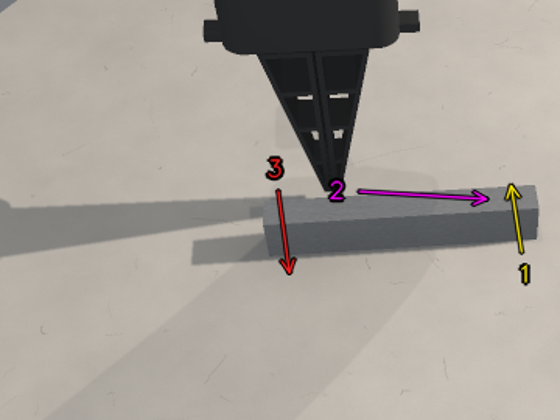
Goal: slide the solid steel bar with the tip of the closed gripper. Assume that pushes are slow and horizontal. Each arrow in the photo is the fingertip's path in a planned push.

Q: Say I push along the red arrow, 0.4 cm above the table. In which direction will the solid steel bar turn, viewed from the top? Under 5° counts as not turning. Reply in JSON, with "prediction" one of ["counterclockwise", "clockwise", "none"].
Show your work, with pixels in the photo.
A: The push goes from (278, 190) to (289, 272).
In the photo, it goes mostly down.
The center of mass is at (402, 220). Projected to the push's height, it's at (403, 231).
The push's line passes left of the center of mass.
Pushing down, left of the center of mass, turns it counterclockwise.
Answer: {"prediction": "counterclockwise"}
